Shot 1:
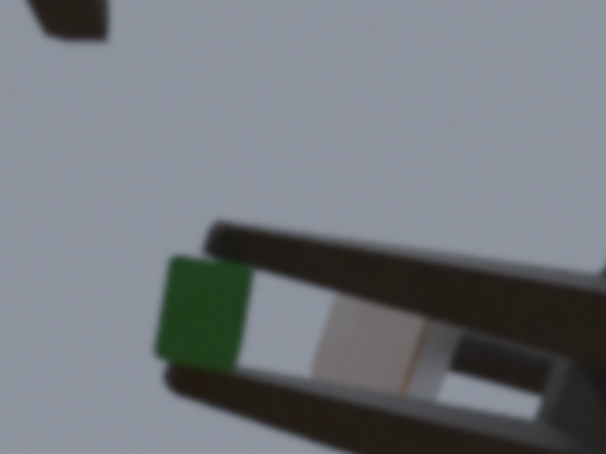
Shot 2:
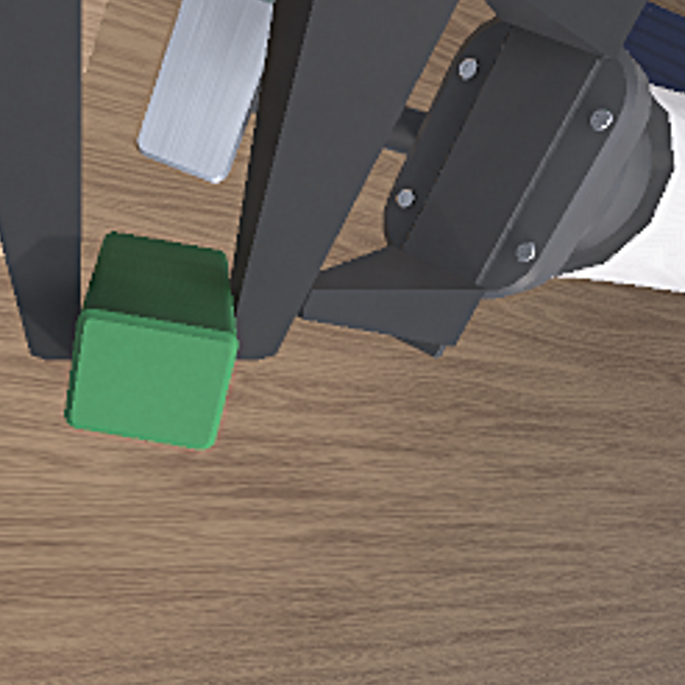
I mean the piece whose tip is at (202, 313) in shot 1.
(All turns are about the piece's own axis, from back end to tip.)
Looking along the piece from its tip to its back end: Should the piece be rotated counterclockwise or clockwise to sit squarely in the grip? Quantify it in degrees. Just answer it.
clockwise, 8 degrees

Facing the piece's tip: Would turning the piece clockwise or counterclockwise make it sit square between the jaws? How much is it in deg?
clockwise, 8 degrees

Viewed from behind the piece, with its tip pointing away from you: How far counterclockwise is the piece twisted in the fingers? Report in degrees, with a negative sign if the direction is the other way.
-8

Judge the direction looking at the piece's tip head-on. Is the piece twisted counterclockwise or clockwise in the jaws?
counterclockwise
